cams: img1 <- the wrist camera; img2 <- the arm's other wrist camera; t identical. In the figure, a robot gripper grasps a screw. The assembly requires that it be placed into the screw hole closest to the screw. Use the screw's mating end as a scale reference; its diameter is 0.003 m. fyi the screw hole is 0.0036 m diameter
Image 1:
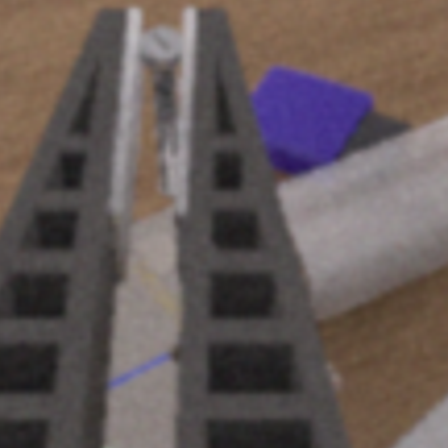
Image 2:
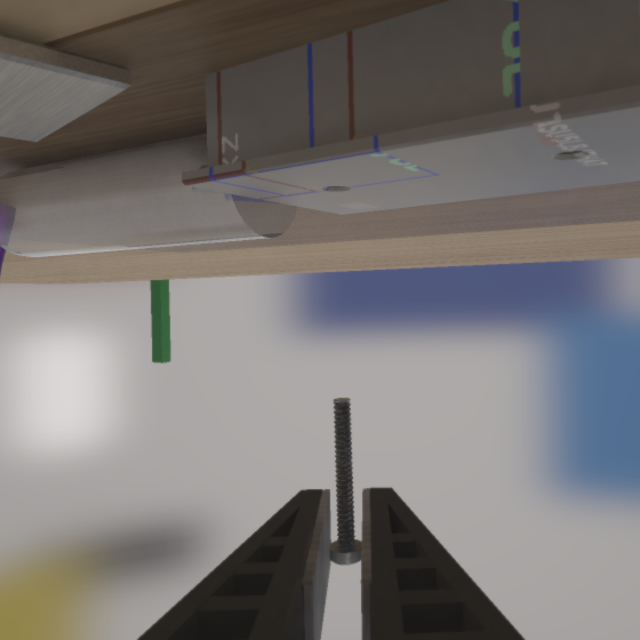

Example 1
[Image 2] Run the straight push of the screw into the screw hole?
Yes. It's lined up and straight, so guide it straight in.

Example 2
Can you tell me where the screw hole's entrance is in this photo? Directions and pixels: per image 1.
[180, 350]

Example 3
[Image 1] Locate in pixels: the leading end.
[171, 189]

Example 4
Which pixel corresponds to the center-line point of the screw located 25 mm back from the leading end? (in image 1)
[161, 47]

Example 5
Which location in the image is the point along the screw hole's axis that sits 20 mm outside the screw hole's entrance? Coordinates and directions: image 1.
[175, 261]

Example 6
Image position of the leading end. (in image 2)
[341, 398]

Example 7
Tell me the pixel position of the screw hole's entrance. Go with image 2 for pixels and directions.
[336, 188]

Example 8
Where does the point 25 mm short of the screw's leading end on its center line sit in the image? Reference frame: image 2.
[346, 551]

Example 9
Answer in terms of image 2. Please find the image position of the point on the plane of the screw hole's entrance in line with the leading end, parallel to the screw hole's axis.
[336, 188]

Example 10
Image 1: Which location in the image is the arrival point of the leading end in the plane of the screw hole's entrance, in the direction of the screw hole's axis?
[180, 350]
